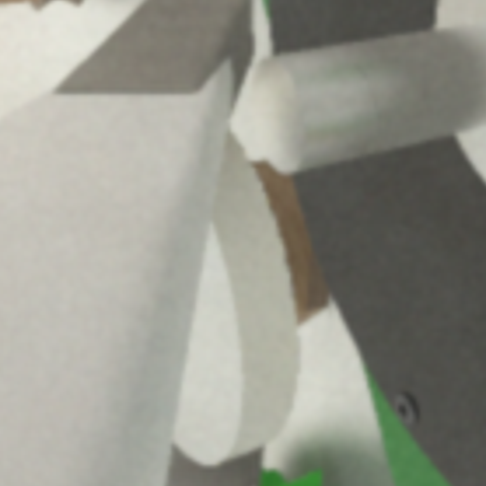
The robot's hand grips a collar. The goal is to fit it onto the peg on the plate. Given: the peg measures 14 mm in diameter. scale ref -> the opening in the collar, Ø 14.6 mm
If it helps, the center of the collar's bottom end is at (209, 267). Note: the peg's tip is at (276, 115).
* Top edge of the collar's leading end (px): (166, 90)
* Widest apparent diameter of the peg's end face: 118 px
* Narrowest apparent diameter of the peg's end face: 51 px
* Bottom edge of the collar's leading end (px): (251, 443)
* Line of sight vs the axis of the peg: 64°
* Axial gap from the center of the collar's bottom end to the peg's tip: 10.1 mm
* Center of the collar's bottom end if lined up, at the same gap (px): (197, 131)
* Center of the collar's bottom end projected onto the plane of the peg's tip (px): (283, 246)
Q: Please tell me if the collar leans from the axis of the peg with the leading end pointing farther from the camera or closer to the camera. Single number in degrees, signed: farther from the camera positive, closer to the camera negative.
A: 1
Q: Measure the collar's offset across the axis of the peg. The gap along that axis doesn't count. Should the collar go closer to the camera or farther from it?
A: Closer
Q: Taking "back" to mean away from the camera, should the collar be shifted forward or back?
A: forward
